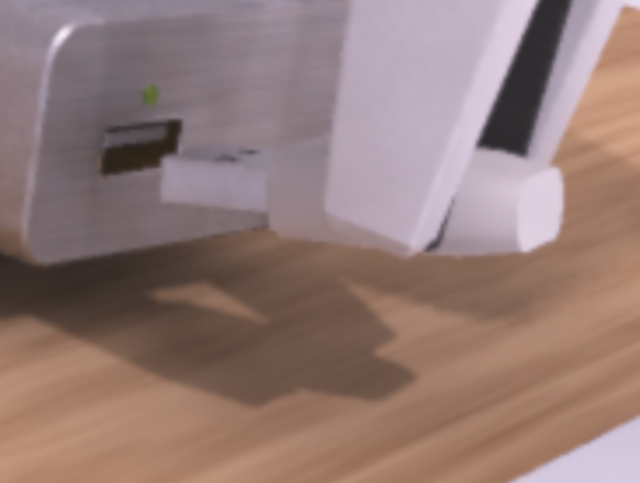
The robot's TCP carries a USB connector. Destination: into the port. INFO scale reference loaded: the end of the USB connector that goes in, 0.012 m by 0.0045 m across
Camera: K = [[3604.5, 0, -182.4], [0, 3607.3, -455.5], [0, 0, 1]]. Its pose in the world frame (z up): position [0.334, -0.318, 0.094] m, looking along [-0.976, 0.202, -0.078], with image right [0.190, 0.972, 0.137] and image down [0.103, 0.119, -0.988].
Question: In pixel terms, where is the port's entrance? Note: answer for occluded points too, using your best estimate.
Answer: (141, 147)
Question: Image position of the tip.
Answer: (183, 172)
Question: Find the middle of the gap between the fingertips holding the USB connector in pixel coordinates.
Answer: (426, 219)
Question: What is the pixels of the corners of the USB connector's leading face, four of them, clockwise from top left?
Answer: (159, 156), (207, 142), (207, 187), (158, 203)
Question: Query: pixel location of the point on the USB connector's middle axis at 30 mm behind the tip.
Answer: (479, 202)
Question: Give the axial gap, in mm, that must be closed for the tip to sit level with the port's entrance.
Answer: 5.5 mm
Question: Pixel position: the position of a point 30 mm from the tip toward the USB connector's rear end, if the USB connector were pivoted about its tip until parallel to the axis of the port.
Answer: (440, 260)
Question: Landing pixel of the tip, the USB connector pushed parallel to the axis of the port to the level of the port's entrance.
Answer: (139, 157)
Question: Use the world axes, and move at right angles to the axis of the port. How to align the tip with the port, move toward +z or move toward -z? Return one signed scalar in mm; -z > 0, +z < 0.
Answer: -1.1
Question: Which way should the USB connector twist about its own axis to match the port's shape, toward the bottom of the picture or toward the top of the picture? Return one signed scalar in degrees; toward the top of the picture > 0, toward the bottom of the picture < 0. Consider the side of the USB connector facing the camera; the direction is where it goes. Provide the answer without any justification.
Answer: -1
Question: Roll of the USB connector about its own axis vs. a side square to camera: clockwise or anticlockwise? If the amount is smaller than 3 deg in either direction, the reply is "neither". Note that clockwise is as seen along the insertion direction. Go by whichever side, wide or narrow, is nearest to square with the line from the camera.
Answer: anticlockwise
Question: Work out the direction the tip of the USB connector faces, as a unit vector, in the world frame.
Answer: [-0.64, -0.76, -0.15]
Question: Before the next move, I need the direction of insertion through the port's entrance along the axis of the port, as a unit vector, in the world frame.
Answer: [-0.81, -0.58, 0.00]
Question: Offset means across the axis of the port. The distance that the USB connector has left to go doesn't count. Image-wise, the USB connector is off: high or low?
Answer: Low
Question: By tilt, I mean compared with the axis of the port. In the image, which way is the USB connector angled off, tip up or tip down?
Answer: Tip down
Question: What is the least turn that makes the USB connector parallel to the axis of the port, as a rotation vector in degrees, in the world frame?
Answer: [-5, 7, -14]
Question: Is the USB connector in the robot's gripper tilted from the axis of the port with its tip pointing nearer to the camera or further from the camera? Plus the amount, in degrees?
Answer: nearer, 11 deg
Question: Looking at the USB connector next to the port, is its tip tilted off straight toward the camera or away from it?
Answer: Its tip is tilted off toward the camera.
